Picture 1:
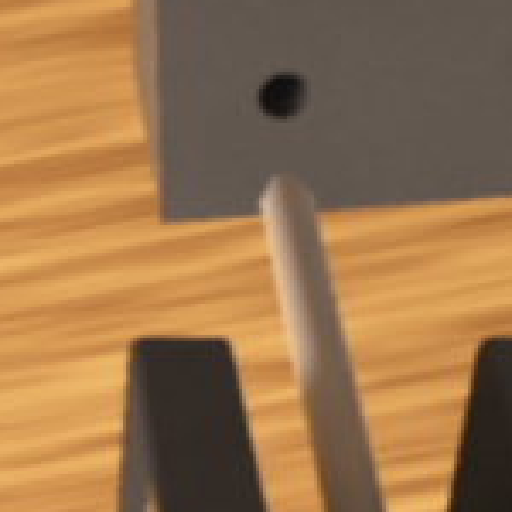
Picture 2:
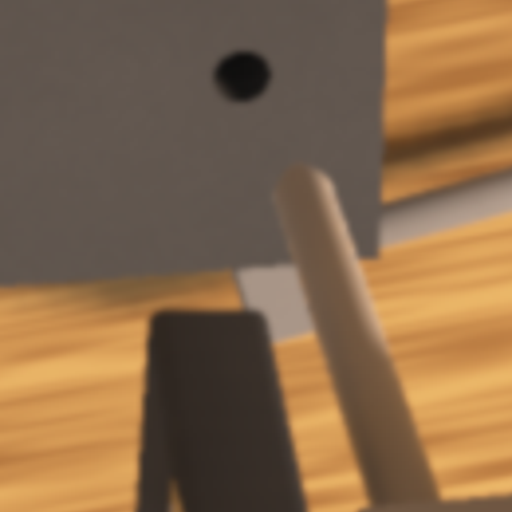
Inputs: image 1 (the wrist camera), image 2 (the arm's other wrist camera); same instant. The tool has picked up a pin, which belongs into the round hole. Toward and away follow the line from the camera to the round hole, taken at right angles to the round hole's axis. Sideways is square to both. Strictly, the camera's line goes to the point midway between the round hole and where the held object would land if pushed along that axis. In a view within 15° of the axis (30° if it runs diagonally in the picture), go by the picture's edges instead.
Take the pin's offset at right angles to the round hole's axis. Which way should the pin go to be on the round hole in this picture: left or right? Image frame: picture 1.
right
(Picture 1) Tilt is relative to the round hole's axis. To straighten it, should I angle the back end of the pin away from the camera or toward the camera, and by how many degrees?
Toward the camera, 3 degrees
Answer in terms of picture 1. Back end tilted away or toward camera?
away
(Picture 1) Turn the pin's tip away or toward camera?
away
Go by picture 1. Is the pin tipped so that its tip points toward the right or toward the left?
Its tip points toward the right.
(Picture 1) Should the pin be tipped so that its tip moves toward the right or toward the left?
Its tip should move toward the left.
